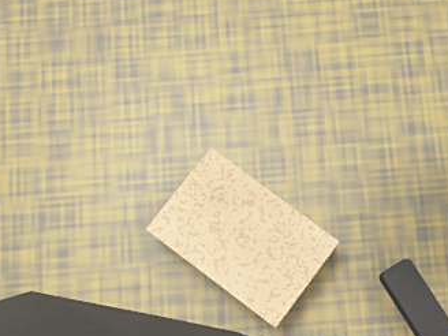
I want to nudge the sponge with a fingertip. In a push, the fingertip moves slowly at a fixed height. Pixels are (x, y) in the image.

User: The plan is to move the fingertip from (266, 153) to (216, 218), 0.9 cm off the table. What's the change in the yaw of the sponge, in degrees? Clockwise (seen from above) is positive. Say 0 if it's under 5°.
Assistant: -33
